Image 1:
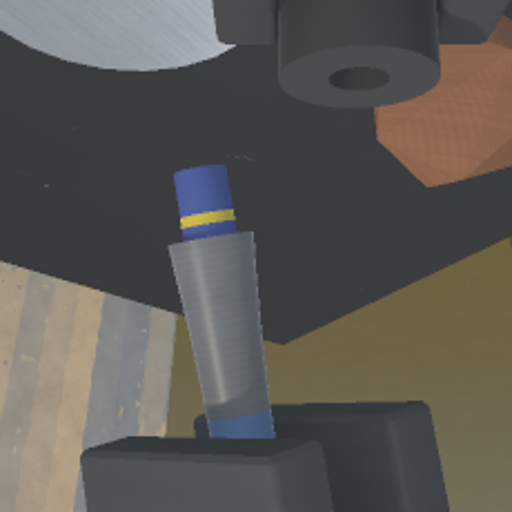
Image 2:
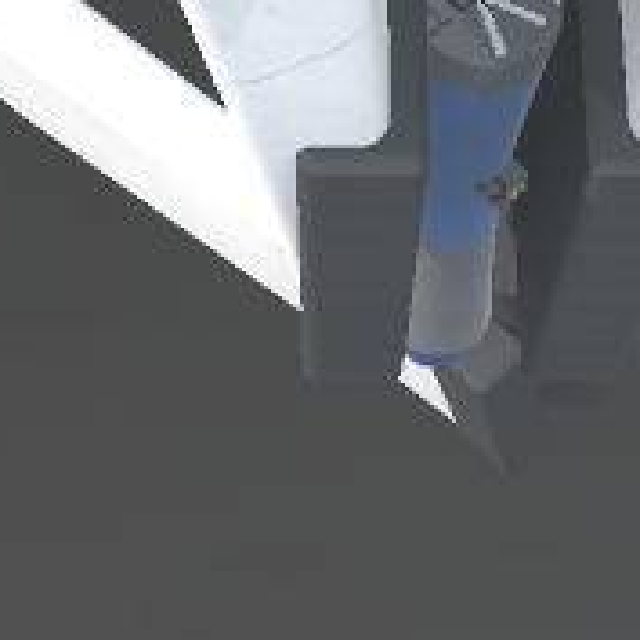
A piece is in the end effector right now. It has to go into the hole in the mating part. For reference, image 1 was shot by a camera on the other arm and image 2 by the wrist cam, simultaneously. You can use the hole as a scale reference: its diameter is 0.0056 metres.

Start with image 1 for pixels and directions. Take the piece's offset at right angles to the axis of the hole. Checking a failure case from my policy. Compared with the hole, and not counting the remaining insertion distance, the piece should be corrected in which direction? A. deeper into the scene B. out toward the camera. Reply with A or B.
B
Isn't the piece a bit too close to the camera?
No
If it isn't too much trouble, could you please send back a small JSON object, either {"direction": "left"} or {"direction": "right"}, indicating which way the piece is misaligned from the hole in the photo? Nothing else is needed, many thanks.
{"direction": "left"}
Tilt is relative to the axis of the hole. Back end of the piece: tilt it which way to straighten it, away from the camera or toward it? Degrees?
Toward the camera, 12°
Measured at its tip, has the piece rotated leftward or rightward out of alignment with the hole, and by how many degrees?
Leftward, 10°
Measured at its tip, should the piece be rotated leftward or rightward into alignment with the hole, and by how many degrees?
Rightward, 10°
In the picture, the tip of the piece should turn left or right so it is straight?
right
